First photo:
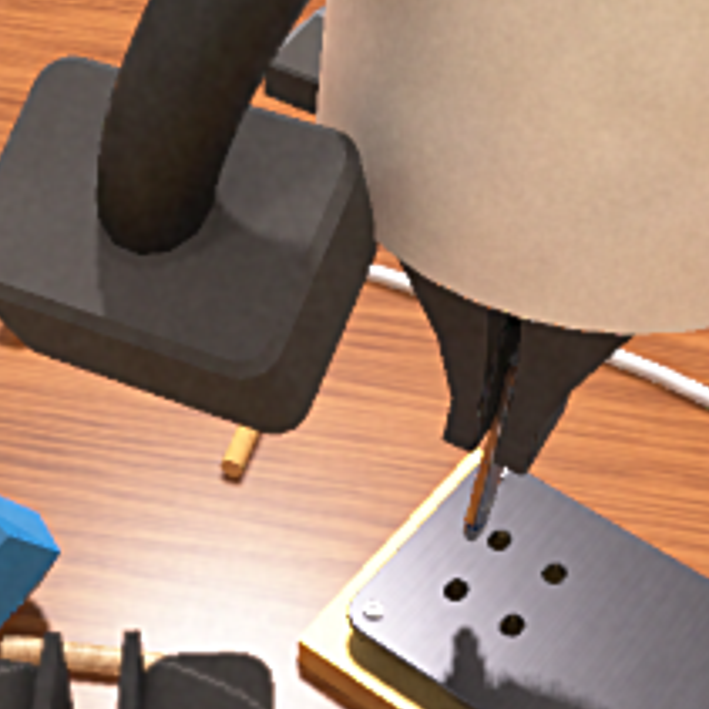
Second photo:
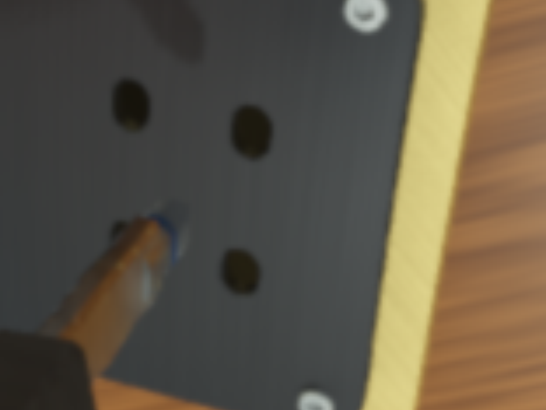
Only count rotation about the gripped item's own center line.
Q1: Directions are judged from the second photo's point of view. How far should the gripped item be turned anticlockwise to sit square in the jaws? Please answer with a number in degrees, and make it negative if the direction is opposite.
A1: 8
